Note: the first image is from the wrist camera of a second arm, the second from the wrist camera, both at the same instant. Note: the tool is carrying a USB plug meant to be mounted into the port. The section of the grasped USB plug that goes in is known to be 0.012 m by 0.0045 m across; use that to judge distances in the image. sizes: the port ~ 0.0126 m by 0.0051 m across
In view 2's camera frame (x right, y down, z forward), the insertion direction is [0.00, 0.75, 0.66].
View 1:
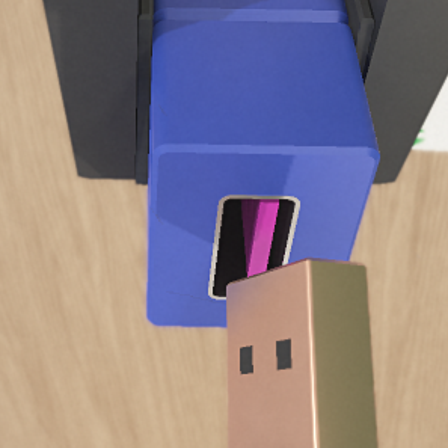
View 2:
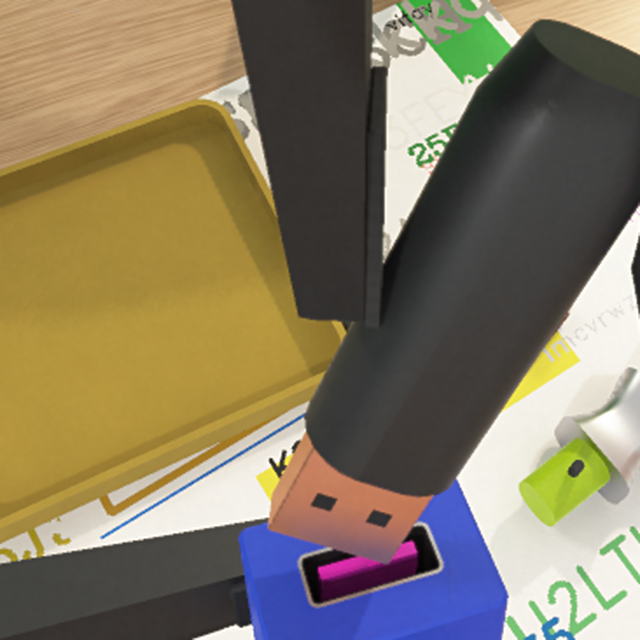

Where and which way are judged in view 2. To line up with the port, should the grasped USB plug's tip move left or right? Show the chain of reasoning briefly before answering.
Tip at (329, 529), port at (370, 563)
Gap along the axis ≈ 4.2 mm
Pushed straight in, it lands at (330, 554)
Its miss has a component of 39.5 px left
Scale that way ≈ 10.47 px/mm
Offset = 39.5 / 10.47 = 3.8 mm
Answer: right

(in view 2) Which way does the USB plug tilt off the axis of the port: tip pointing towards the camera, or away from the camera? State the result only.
towards

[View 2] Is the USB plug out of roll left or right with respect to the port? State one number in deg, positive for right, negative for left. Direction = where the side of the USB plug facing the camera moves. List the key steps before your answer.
Across its tip, its midline runs from (268, 511) to (388, 547)
Matched to the port, that would run from (270, 530) to (385, 528)
So it's rolled about 20° left
Answer: -20

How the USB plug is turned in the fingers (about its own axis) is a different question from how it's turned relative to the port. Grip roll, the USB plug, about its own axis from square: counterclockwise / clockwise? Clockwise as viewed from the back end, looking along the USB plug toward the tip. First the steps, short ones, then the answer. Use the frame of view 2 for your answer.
Across its tip, its midline runs from (268, 511) to (388, 547)
Square in the fingers, that would run from (269, 510) to (388, 548)
So it's rolled about 2° counterclockwise
Answer: counterclockwise

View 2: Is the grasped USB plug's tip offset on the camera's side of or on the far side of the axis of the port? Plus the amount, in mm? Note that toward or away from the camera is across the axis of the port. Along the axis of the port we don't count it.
1.2 mm to the far side

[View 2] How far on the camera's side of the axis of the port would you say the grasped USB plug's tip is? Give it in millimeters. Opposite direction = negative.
-1.2

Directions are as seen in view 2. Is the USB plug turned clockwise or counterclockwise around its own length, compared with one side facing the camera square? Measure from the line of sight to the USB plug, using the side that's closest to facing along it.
counterclockwise
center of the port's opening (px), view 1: (251, 250)
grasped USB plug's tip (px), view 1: (291, 273)
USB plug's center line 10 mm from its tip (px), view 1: (297, 428)
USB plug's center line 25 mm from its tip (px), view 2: (442, 341)
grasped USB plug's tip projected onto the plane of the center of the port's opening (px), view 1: (285, 224)

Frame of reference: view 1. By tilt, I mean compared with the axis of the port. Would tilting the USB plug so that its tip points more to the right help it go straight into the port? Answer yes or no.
no

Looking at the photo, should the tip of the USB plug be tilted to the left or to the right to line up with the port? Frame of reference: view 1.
To the left.
